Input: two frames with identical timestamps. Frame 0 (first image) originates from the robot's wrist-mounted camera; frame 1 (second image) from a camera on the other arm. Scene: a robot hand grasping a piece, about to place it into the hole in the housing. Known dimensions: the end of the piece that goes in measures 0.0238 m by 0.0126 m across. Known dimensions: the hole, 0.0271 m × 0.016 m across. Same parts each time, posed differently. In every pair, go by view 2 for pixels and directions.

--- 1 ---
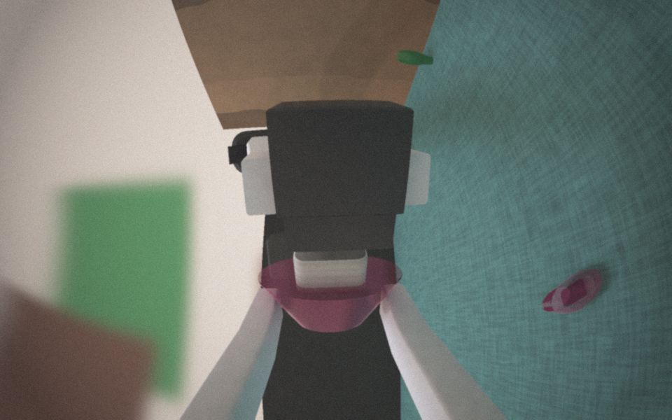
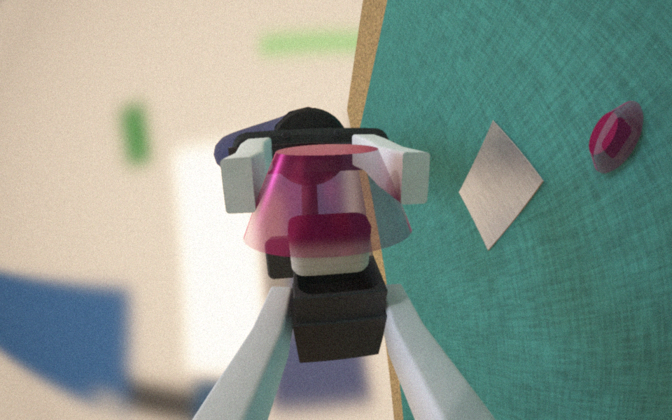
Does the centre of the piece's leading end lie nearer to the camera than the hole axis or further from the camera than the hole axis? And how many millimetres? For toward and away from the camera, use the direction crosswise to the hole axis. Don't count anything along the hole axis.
0.5 mm nearer
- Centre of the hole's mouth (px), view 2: (337, 275)
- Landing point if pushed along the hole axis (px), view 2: (329, 276)

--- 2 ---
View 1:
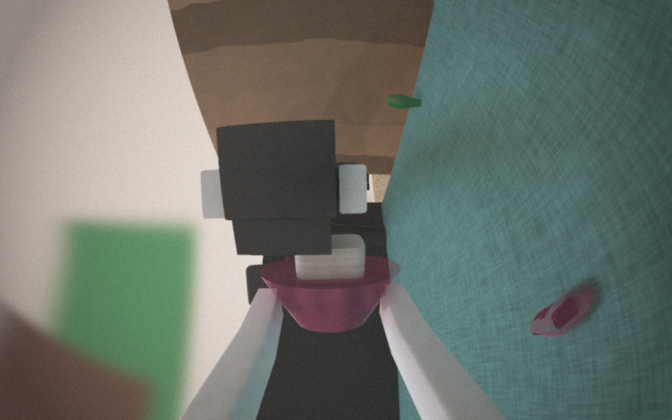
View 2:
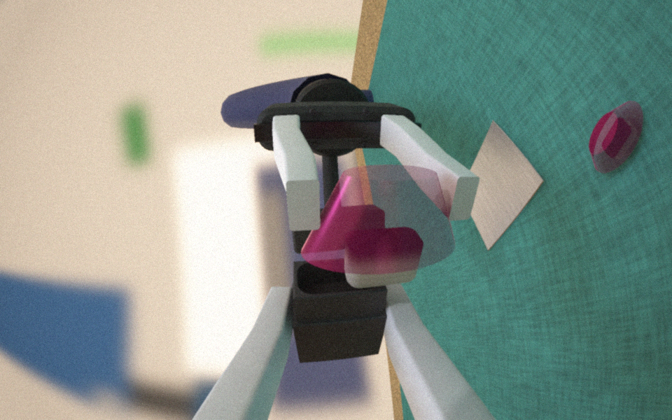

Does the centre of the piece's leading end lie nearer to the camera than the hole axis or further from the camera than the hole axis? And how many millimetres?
2.4 mm further
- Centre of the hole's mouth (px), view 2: (337, 275)
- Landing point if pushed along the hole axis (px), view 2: (379, 273)

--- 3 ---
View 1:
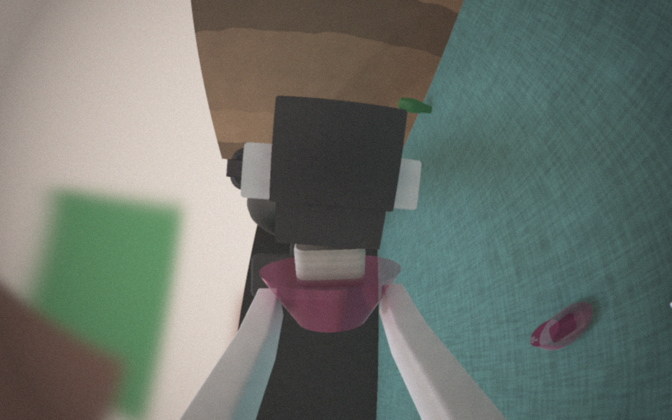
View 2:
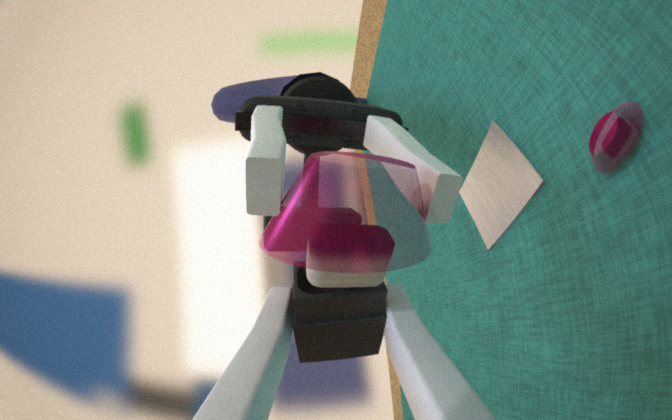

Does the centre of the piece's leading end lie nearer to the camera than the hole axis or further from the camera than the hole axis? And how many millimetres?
4.7 mm nearer
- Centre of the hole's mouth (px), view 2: (337, 275)
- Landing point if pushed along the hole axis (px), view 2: (344, 285)

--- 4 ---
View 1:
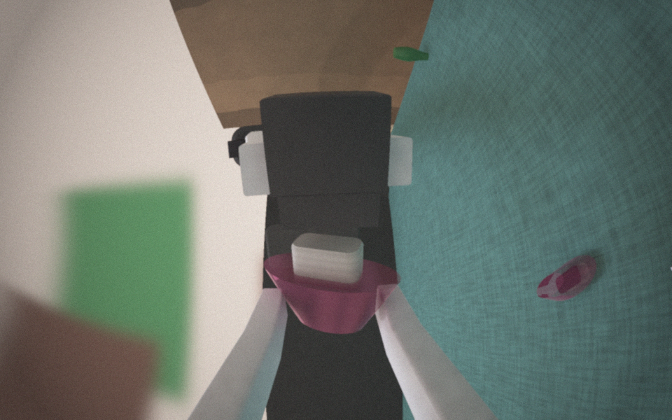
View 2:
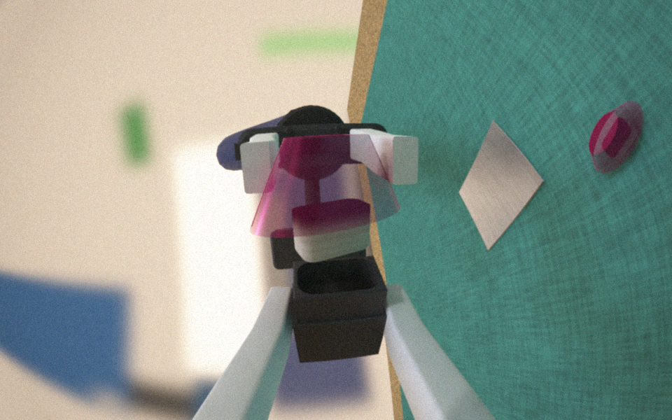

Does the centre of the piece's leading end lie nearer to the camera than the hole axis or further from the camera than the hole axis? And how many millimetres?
3.8 mm further
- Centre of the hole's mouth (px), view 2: (337, 275)
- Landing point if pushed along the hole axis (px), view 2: (332, 267)

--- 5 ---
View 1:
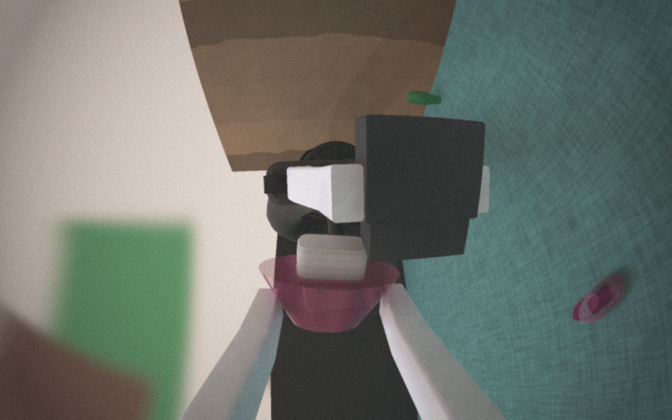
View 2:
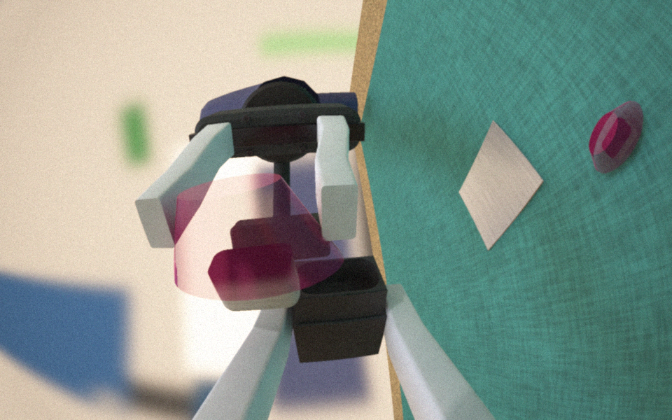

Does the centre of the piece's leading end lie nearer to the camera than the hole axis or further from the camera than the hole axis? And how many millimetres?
7.6 mm nearer
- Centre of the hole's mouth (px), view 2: (337, 275)
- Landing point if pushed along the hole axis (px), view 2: (263, 298)
